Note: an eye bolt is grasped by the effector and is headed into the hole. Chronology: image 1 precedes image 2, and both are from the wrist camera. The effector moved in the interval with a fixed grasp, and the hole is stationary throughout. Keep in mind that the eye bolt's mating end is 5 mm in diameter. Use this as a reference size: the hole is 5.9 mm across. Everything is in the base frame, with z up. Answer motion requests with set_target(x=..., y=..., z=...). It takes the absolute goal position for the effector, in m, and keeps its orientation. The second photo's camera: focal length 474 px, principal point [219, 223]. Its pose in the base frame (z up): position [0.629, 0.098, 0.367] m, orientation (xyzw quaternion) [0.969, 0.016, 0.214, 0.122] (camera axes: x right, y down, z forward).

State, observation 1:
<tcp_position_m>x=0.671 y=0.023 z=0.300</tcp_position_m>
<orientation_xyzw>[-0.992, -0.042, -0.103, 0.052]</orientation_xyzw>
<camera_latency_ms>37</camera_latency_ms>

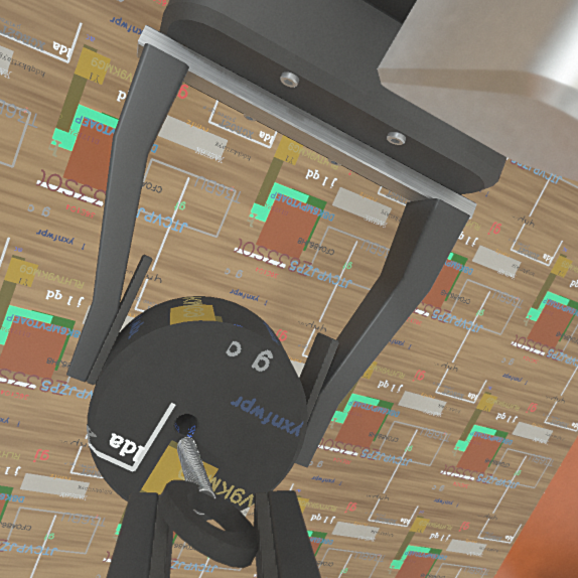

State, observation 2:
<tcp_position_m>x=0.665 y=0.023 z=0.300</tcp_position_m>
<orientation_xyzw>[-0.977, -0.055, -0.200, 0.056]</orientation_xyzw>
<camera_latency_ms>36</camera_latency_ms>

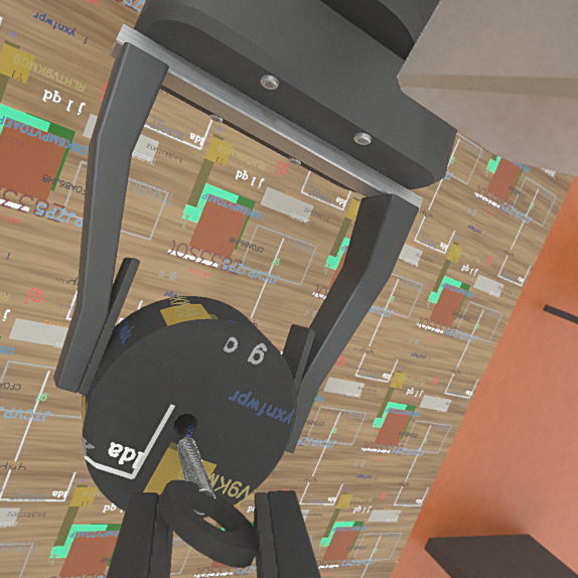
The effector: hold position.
set_target(x=0.665, y=0.023, z=0.300)
